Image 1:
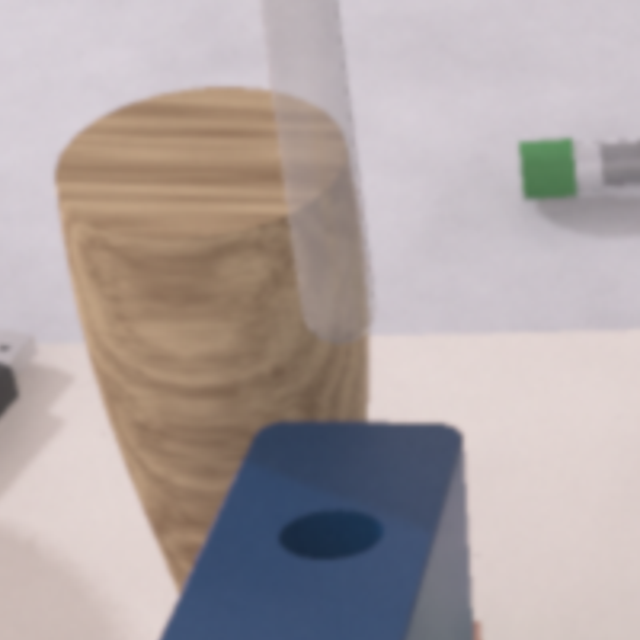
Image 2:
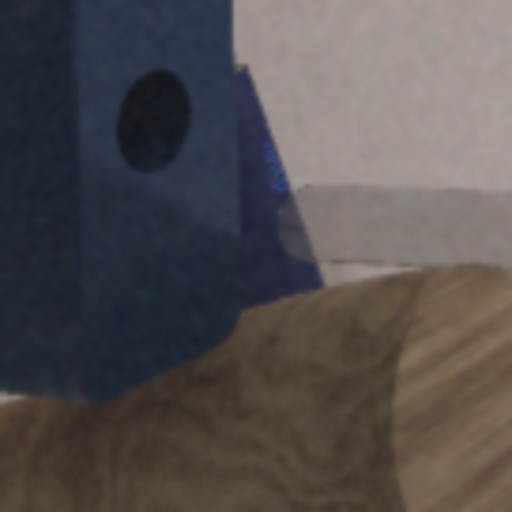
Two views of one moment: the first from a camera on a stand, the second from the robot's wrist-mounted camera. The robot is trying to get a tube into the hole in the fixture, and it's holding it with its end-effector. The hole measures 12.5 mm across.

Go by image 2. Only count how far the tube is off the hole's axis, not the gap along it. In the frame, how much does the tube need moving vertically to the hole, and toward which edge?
11 mm, toward the top edge
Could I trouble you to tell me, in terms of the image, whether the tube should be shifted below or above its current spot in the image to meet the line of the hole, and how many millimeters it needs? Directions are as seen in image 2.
Above, 11 mm
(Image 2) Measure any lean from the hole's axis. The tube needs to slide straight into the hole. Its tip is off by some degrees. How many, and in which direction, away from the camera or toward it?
3.3 degrees, toward the camera.
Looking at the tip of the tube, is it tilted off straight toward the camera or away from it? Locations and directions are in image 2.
Toward
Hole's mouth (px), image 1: (331, 534)
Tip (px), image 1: (343, 339)
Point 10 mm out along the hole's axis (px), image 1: (325, 459)
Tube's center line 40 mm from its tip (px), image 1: (300, 14)
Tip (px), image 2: (284, 220)
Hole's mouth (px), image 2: (154, 120)
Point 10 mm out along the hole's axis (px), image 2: (217, 122)
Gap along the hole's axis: 21 mm
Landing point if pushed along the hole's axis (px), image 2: (151, 213)
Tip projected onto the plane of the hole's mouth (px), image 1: (354, 491)
